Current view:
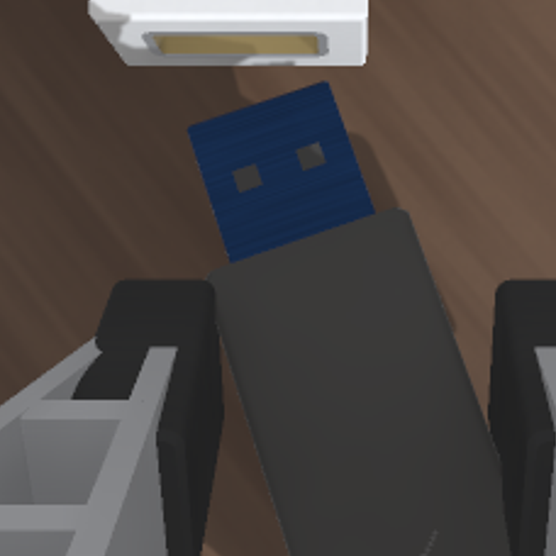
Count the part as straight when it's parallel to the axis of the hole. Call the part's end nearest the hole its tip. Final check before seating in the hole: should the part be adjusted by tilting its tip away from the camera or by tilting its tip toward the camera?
It should be adjusted by tilting its tip 6° toward the camera.
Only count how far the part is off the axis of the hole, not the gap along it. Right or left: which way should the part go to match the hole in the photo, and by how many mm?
Left, 1.9 mm
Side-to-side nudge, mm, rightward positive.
-1.9 mm
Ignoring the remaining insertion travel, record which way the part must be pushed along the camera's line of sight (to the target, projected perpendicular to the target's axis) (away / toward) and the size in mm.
Toward, 4.0 mm
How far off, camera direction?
4.0 mm too far from the camera.
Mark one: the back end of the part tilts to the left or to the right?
right
